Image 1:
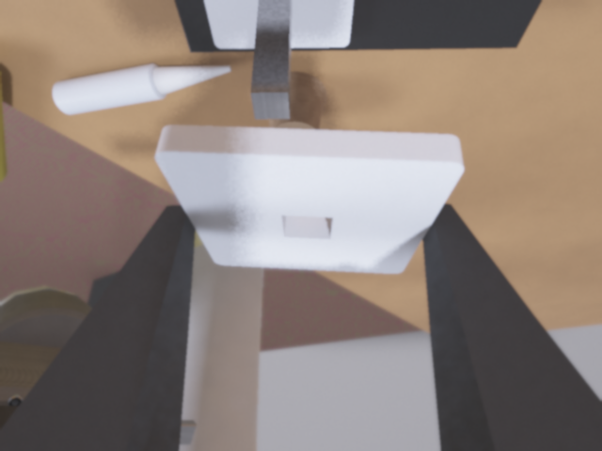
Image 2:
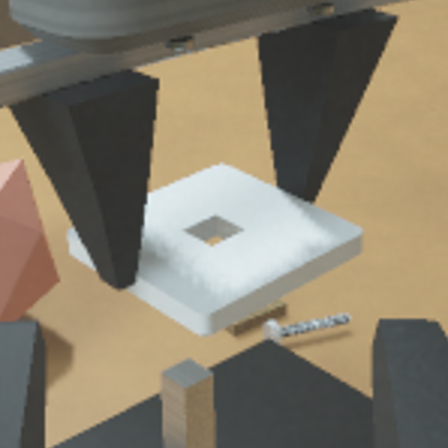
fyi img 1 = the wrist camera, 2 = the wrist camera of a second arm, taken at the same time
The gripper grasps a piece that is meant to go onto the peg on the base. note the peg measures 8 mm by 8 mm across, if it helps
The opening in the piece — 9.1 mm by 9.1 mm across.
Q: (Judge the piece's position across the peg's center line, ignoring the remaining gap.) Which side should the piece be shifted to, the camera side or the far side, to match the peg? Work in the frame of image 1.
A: The far side, 1.0 mm.
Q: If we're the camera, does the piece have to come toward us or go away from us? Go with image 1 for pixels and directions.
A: away from us
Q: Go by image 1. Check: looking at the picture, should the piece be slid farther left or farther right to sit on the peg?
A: Farther left
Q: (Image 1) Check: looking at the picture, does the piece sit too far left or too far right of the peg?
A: Too far right
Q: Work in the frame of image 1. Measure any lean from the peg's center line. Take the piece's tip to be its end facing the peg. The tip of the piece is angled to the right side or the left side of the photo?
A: It is angled to the right side.
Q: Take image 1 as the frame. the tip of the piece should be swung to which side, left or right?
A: left
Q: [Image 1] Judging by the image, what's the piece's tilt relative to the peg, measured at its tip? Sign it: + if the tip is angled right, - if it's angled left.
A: 3°
